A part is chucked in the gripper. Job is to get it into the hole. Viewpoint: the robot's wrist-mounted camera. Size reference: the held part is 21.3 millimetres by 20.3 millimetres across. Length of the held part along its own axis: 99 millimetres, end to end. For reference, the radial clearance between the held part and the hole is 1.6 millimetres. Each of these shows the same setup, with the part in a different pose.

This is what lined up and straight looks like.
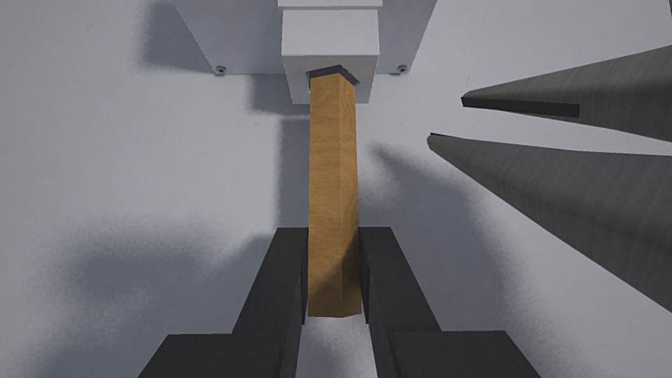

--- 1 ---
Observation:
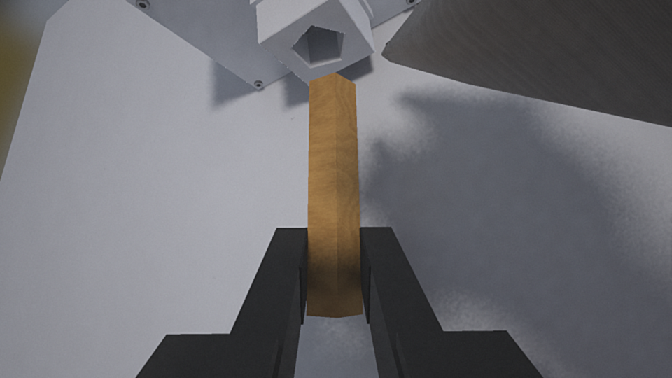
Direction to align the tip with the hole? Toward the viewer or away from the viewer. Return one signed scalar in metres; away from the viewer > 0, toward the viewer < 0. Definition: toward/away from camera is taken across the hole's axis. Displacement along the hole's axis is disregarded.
-0.0063
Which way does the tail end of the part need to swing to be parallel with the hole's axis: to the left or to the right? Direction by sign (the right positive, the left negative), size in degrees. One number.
7
